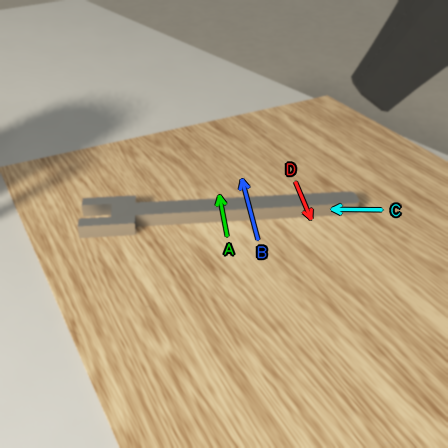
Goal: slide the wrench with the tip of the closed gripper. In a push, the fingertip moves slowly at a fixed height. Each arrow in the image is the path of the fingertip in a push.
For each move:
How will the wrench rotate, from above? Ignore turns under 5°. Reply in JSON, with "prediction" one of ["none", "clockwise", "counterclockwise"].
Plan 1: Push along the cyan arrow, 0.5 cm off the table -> {"prediction": "none"}
